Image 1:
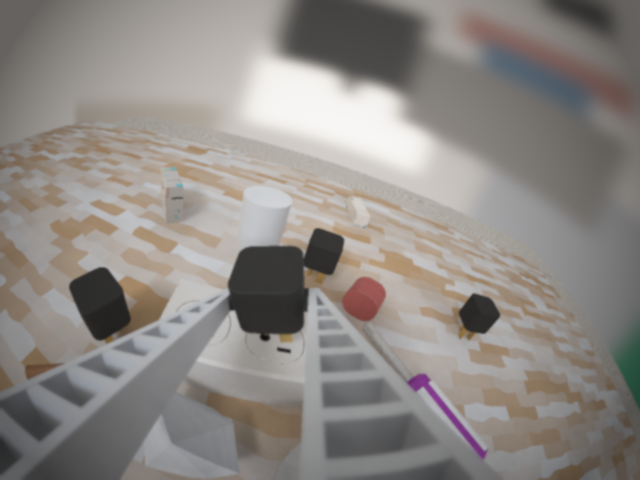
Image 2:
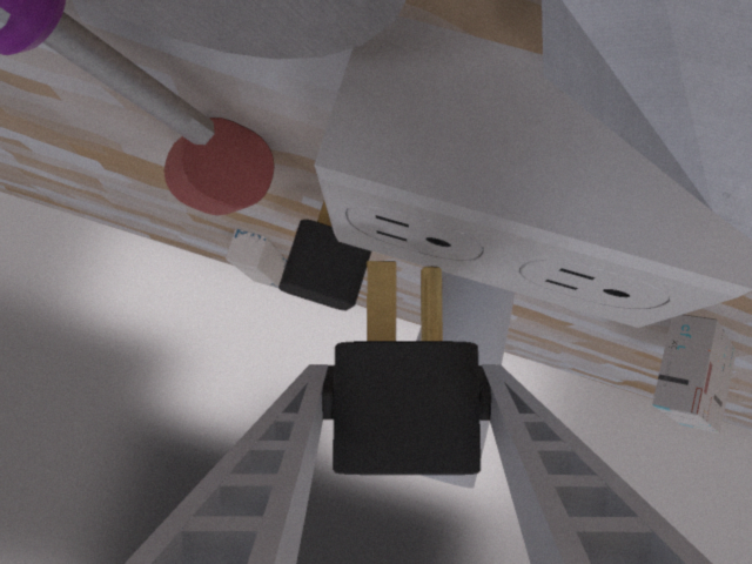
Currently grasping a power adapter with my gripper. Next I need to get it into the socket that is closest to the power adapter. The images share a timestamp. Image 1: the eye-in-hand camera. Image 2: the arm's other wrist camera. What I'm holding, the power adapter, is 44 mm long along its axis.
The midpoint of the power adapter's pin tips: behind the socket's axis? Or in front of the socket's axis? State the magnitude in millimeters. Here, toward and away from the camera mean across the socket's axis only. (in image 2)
1 mm in front

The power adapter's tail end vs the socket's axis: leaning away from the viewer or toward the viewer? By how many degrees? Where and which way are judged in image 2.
2° toward

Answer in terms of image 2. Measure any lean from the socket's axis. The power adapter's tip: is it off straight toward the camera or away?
Away, by 2°.

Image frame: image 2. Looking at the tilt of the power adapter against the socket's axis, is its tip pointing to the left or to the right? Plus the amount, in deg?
16° left
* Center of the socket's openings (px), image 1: [275, 339]
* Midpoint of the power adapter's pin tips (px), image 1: [277, 331]
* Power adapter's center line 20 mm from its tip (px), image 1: [273, 305]
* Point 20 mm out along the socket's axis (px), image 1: [282, 316]
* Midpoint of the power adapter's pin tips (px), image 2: [405, 267]
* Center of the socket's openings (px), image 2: [413, 235]
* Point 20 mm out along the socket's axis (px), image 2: [388, 318]
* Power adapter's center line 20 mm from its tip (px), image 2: [405, 356]
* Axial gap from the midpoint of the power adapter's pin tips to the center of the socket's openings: 8 mm
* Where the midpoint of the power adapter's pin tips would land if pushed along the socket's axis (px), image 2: [414, 234]
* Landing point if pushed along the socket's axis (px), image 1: [274, 340]

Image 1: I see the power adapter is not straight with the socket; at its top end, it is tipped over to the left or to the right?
It is tipped to the left.

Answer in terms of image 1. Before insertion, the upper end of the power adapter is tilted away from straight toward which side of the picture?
Left
